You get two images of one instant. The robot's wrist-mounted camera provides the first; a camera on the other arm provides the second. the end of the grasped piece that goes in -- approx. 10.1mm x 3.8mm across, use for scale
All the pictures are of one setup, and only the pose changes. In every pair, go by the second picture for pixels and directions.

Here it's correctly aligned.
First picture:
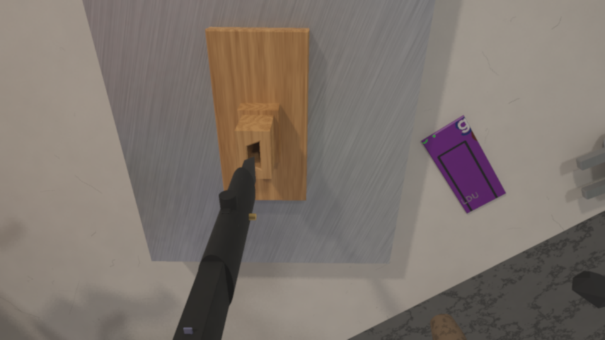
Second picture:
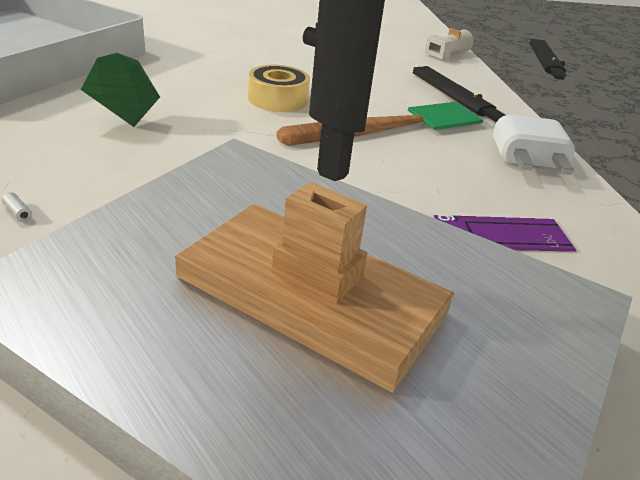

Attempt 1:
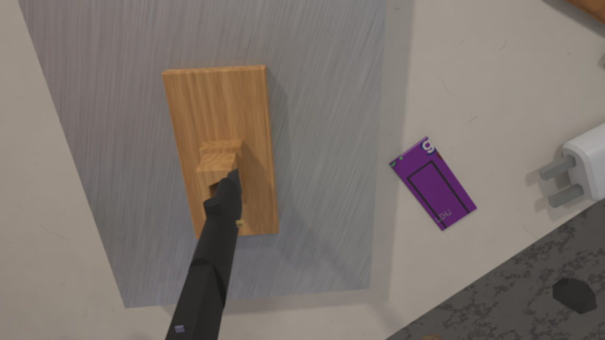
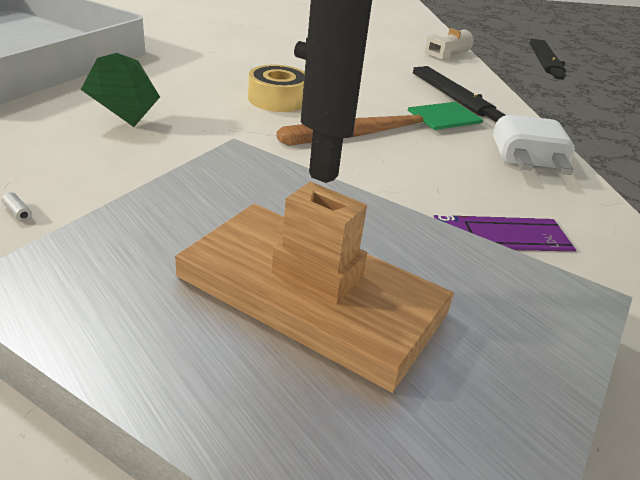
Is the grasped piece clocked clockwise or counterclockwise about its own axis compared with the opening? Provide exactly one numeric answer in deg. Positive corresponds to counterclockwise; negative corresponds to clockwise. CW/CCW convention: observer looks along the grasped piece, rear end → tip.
3

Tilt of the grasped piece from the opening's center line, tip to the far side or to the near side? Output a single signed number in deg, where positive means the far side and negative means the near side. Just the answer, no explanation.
0

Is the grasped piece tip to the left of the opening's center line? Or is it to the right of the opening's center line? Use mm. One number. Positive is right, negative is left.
-2.6

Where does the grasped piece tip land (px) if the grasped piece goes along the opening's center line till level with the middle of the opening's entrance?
[320, 182]

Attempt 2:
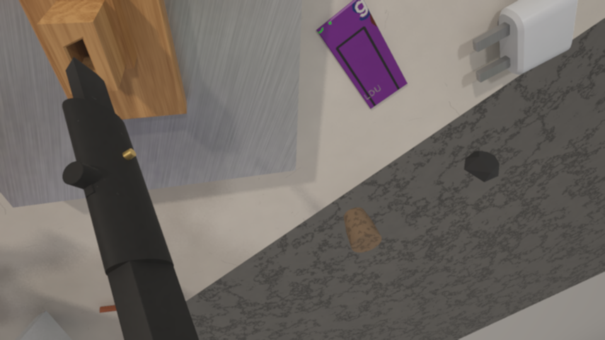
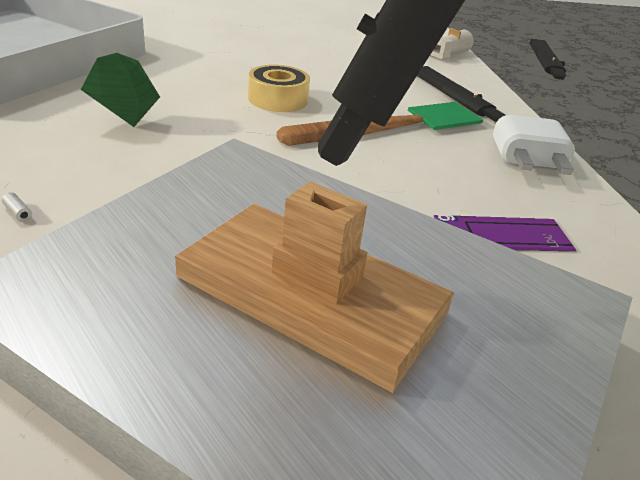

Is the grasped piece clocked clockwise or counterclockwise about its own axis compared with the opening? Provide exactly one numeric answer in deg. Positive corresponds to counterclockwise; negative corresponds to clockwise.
24

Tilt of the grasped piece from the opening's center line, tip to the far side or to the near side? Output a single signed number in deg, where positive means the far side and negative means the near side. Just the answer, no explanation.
-6

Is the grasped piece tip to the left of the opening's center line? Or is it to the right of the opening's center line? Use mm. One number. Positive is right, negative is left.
-0.9

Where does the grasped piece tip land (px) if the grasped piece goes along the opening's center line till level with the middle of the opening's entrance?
[324, 193]

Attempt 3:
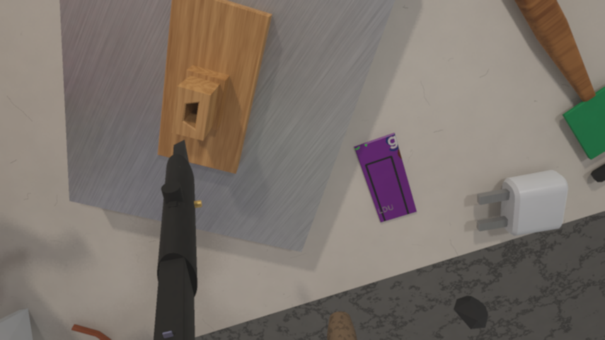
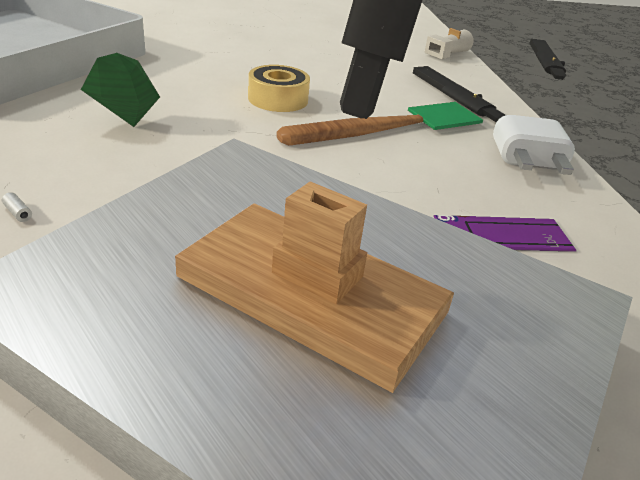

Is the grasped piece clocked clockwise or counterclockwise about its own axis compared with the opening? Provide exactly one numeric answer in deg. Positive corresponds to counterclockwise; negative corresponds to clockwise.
15

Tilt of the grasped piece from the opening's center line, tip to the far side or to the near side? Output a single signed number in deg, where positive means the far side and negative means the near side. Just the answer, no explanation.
-14

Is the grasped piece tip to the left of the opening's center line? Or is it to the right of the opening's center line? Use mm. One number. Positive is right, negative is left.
4.3

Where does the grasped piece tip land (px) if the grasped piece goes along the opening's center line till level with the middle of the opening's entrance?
[341, 197]

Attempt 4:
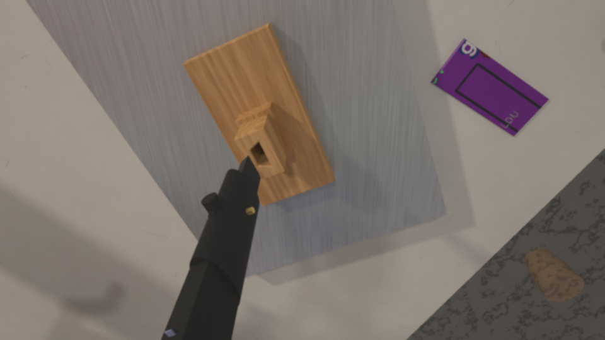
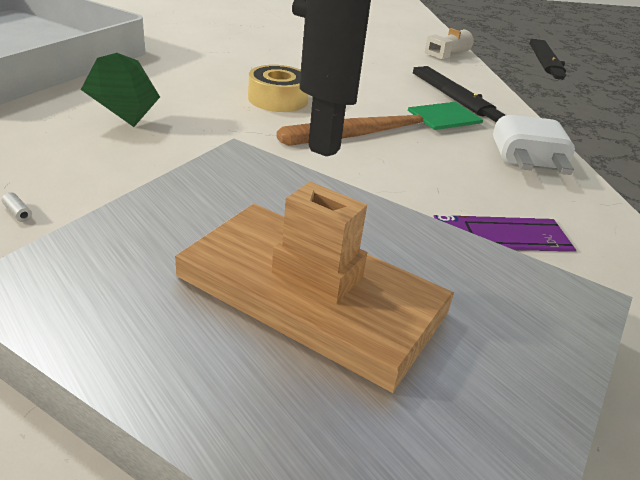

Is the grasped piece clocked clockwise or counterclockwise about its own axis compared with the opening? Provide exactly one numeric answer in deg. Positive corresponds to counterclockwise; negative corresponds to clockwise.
2

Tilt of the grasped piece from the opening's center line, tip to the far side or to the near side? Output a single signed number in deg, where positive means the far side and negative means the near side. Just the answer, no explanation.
0

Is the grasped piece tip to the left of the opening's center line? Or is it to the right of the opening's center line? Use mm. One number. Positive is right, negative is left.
-3.3

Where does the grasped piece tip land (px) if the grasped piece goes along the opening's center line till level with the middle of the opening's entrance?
[316, 197]

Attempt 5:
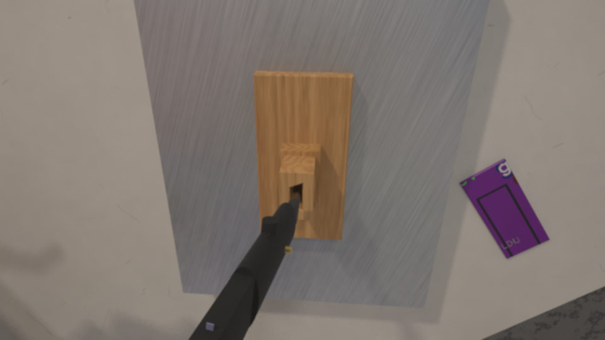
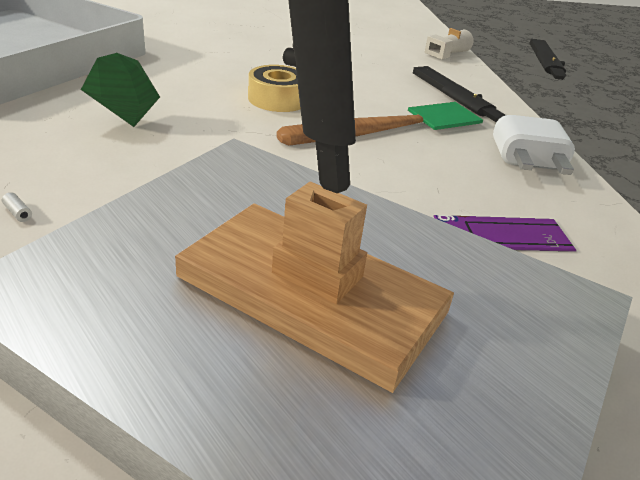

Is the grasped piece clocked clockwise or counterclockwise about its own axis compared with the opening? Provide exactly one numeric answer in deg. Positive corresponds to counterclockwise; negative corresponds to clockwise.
-6

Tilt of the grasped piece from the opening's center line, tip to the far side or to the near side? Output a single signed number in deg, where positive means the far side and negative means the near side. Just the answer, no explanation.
3

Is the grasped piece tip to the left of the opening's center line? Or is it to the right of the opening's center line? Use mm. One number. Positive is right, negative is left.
1.4

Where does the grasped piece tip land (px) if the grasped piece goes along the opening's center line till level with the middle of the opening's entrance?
[331, 203]
